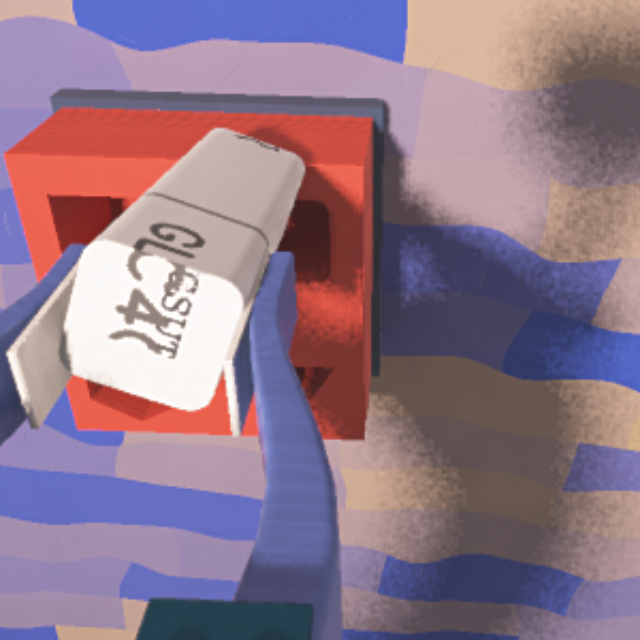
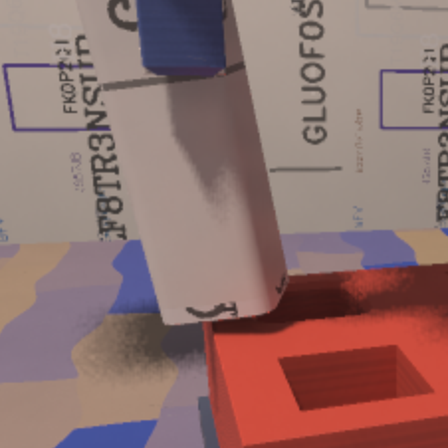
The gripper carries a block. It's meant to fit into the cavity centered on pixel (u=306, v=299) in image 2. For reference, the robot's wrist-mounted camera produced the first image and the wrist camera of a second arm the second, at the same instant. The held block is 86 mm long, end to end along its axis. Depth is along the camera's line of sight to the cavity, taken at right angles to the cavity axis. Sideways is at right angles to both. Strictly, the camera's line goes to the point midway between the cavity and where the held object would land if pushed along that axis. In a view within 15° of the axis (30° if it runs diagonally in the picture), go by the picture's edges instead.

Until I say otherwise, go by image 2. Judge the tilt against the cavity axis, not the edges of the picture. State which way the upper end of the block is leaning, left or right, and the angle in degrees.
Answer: Left, 8 degrees
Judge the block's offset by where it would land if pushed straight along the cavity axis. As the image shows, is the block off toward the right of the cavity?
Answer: No
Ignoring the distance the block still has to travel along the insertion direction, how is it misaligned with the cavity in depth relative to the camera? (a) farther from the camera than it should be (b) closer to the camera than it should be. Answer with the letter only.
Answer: b
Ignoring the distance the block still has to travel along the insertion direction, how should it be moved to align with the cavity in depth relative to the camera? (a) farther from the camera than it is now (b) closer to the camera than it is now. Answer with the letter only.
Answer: a
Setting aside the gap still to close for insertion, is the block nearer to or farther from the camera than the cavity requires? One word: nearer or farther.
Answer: nearer
